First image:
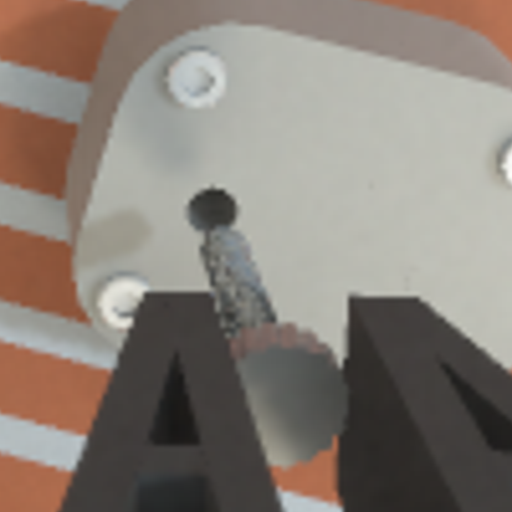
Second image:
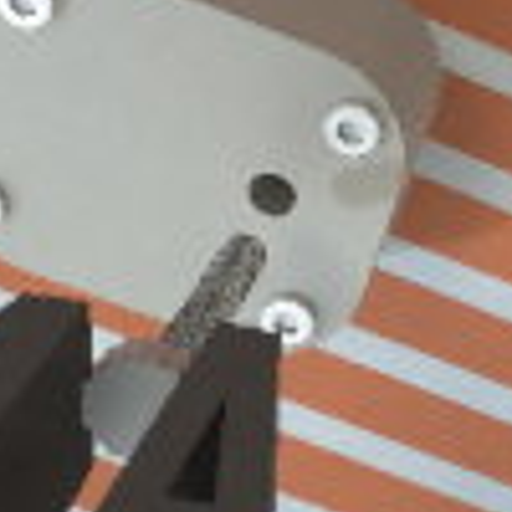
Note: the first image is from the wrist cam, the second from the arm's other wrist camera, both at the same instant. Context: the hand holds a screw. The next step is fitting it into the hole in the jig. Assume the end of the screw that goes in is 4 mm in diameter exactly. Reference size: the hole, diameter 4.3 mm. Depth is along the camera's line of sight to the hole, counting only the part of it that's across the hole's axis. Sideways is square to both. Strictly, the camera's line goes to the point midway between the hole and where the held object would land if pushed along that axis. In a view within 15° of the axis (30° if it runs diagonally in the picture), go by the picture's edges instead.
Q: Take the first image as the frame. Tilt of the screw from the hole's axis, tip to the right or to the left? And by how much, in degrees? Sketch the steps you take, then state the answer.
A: Tip at (224, 248)
20 mm back along its center line: (263, 357)
If it were straight, that would be at (255, 354)
The difference has a component of 6.9 px to the right
At about 14.07 px/mm, that's 6.9 / 14.07 = 0.5 mm
Its back end leans asin(0.5 / 20) = 1° that way, so its tip points to the left
Answer: 1° left
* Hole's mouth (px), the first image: (212, 211)
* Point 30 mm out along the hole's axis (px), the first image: (256, 364)
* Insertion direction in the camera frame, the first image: [0.06, -0.33, 0.94]
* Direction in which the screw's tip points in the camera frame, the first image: [0.03, -0.34, 0.94]
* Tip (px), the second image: (245, 252)
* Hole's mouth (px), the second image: (272, 194)
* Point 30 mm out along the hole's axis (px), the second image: (179, 361)
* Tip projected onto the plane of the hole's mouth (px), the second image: (273, 202)
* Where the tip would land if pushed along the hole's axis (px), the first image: (211, 203)
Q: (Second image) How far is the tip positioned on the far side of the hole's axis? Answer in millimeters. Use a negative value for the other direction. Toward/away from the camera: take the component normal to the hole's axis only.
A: 0.6
